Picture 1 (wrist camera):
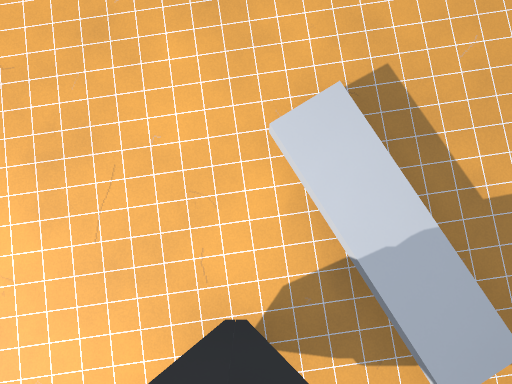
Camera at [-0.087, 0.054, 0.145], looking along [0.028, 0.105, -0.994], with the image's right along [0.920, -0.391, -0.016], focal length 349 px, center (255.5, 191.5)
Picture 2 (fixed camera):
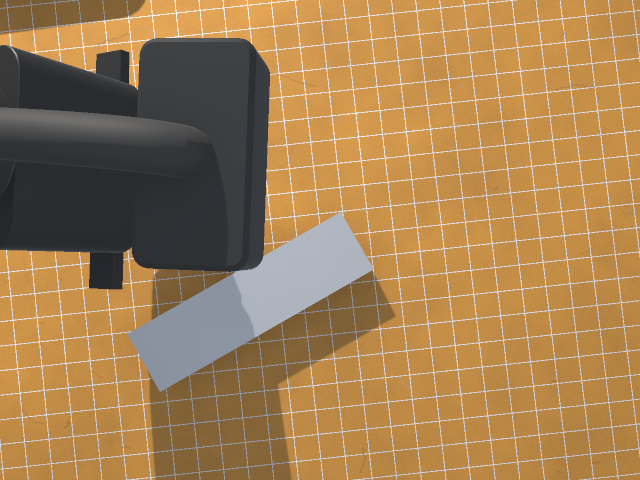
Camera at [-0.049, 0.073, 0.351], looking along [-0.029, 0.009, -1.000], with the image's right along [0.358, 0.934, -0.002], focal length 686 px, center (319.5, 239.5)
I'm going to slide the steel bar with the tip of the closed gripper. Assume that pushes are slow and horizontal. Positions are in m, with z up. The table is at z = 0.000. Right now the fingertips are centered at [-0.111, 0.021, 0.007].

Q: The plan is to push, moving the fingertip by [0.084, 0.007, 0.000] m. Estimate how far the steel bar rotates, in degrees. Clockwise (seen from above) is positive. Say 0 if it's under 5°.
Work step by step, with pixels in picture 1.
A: The push goes from [236, 336] to [429, 231].
In picture 1, it goes mostly right.
The center of mass is at [386, 233].
The push's line passes below the center of mass.
Pushing right, below the center of mass, turns it counterclockwise.
Answer: -25
